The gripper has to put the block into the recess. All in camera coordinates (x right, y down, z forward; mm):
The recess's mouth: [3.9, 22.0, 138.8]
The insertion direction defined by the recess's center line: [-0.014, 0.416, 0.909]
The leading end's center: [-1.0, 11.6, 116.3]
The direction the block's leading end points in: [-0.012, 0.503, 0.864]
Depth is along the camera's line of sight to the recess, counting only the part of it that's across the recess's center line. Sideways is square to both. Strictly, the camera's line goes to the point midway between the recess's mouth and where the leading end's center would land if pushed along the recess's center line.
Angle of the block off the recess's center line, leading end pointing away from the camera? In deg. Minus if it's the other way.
-6
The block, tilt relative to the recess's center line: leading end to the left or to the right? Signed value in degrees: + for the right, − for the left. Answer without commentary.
1
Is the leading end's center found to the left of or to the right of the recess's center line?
left
